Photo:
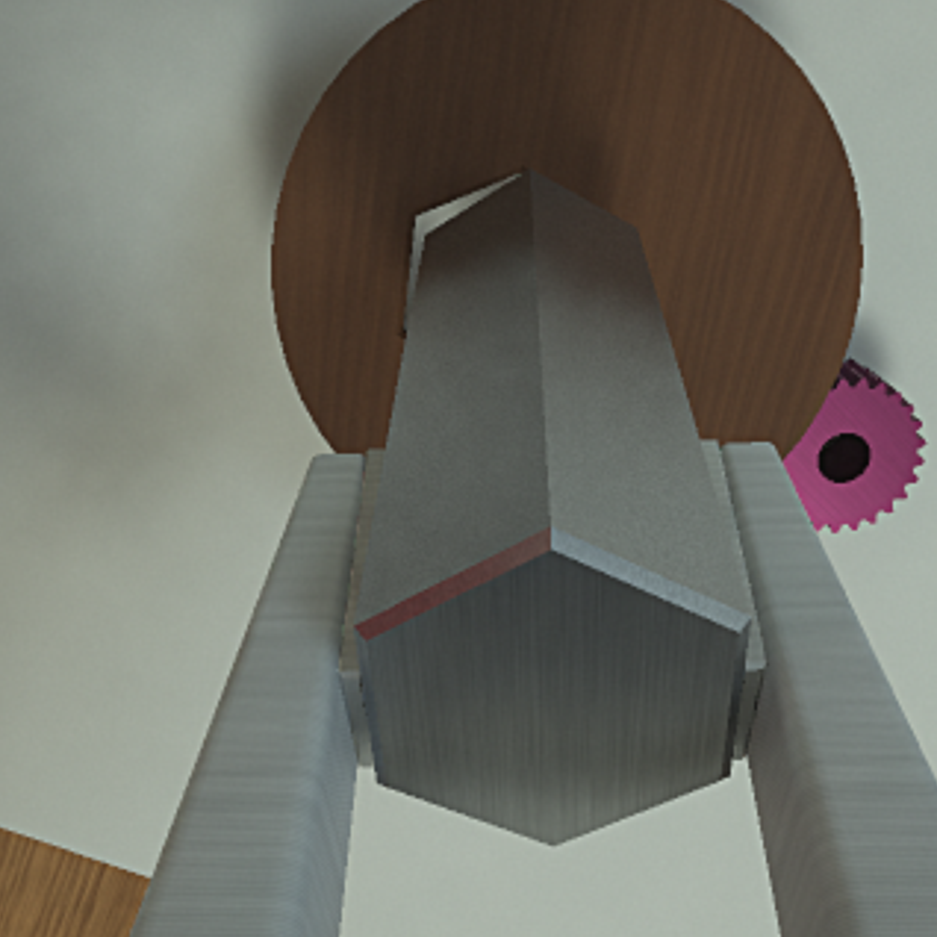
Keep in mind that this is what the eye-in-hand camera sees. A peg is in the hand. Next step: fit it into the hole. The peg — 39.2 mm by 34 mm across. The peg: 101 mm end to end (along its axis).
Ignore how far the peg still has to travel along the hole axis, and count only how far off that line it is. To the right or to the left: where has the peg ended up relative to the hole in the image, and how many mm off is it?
To the right, 4.5 mm
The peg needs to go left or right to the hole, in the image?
Left
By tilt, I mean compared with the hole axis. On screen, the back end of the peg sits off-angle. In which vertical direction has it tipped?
Down
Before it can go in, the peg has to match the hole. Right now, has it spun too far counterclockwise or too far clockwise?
counterclockwise
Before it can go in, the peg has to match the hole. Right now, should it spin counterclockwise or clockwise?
clockwise
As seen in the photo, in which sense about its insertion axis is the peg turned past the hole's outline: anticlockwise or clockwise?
anticlockwise
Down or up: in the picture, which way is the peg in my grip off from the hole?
up
